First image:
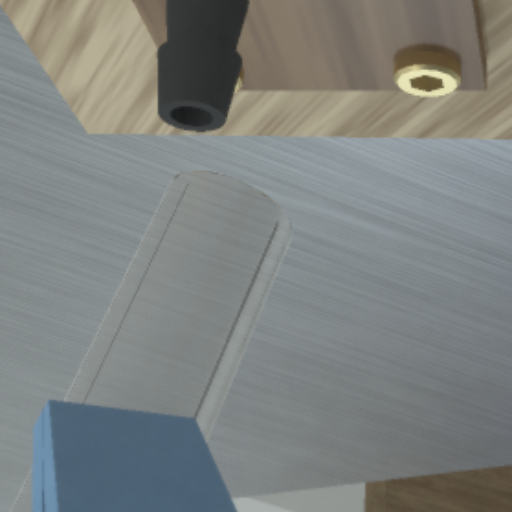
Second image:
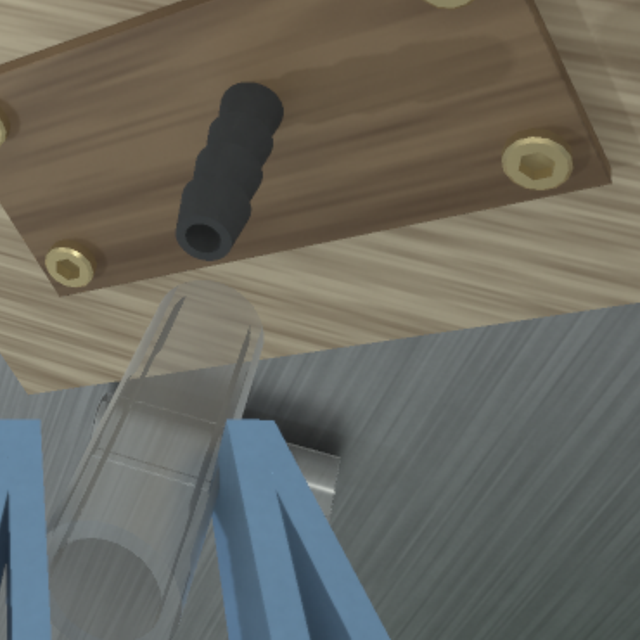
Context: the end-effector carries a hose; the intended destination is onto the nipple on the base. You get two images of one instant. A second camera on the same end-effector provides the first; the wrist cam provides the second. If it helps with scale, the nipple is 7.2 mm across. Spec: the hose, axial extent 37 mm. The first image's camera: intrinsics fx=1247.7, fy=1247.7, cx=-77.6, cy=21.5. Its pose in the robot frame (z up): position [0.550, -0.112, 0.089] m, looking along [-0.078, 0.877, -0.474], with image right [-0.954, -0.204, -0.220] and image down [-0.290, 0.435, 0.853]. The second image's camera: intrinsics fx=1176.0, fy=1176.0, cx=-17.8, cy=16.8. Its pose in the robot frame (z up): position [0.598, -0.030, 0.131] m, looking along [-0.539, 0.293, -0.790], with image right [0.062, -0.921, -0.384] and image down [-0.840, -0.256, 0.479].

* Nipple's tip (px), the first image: [191, 116]
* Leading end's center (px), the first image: [230, 207]
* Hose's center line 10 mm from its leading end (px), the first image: [181, 316]
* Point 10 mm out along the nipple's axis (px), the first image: [176, 227]
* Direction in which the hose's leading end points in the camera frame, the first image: [0.48, -0.74, 0.47]
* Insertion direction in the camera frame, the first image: [0.22, -0.85, 0.47]
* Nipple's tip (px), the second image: [203, 238]
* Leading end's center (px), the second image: [209, 328]
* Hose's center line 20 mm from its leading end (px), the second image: [162, 446]
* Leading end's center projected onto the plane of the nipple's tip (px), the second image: [228, 270]
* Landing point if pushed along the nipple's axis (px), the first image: [241, 112]
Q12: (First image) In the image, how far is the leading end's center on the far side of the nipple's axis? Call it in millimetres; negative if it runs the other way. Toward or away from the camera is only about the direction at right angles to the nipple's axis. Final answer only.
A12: -1.9
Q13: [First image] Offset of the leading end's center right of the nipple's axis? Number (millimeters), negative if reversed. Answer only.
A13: 3.9
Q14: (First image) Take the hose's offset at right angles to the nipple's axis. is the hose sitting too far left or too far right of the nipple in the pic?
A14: too far right
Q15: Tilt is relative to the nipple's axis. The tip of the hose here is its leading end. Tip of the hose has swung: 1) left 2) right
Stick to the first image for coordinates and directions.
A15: 2
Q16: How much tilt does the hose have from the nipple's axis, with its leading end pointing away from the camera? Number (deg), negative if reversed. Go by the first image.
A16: 5.4
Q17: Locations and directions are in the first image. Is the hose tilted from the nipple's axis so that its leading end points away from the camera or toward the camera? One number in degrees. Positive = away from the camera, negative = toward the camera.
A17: 5.4
